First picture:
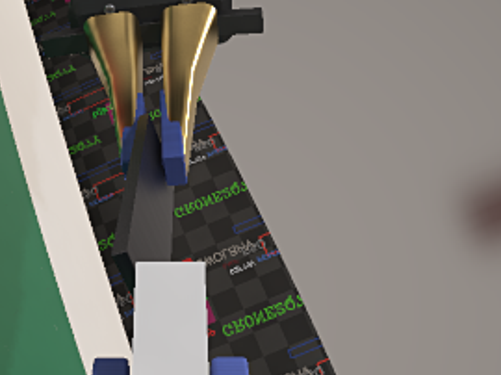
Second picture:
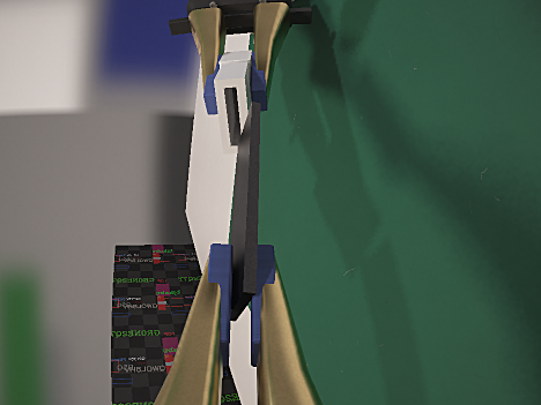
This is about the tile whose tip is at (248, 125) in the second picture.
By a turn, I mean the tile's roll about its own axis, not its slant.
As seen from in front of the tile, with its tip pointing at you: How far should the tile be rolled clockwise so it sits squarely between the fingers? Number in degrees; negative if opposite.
12
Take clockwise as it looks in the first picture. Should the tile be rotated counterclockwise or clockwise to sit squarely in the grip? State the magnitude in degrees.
Clockwise, 12°
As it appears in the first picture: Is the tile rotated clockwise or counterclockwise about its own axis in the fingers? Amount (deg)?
Counterclockwise, 12°
